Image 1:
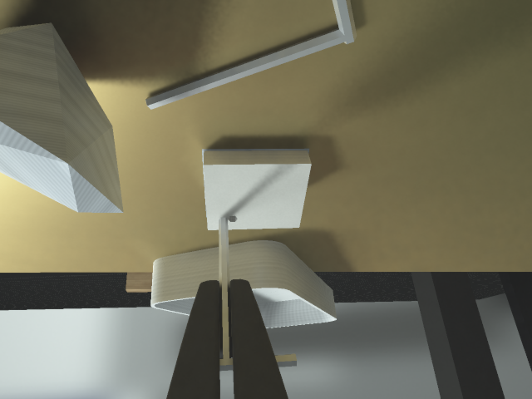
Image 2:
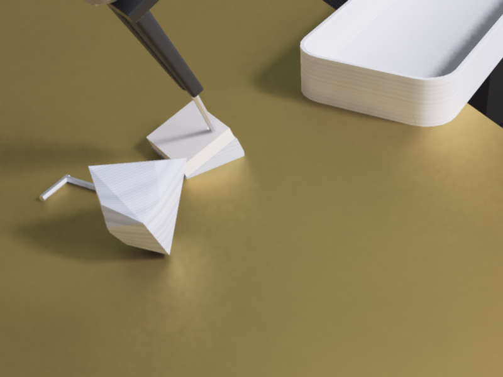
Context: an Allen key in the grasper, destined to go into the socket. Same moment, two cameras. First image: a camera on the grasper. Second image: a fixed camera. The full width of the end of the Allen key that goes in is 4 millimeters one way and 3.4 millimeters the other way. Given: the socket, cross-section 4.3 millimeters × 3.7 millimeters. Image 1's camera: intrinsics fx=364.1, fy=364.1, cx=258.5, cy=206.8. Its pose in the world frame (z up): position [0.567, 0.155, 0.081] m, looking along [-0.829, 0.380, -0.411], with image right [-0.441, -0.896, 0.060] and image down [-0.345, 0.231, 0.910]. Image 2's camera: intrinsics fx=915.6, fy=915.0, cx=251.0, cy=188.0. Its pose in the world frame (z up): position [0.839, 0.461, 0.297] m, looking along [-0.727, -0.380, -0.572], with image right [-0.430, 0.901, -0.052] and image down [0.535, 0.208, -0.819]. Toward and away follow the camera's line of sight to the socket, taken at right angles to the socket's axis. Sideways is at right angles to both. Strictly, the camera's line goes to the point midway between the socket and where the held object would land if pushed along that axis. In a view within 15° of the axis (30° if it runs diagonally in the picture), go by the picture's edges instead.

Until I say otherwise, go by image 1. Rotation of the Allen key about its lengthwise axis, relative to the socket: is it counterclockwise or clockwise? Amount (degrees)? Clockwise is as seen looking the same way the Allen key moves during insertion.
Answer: Hard to tell from this view: somewhere between 8 degrees clockwise and 28 degrees counterclockwise. A closer look or another angle would help.
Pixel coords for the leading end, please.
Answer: (223, 219)
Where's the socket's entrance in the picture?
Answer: (232, 218)
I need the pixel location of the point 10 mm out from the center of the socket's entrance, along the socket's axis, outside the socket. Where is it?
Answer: (233, 236)
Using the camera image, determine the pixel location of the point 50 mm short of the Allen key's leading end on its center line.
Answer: (225, 325)
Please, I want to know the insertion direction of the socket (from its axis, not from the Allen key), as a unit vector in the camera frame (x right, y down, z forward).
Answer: [-0.09, -0.70, 0.71]
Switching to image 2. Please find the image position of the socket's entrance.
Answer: (210, 127)
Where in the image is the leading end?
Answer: (214, 130)
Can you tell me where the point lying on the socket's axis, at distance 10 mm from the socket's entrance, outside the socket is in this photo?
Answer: (203, 115)
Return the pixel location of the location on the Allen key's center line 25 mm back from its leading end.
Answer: (197, 100)
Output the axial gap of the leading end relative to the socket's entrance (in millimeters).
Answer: 0.1 mm
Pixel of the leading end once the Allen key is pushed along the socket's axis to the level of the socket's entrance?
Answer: (214, 130)
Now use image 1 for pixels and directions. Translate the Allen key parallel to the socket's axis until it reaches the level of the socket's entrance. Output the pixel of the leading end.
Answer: (223, 219)
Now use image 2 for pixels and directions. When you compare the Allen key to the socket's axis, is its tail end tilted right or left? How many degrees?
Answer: 0 degrees
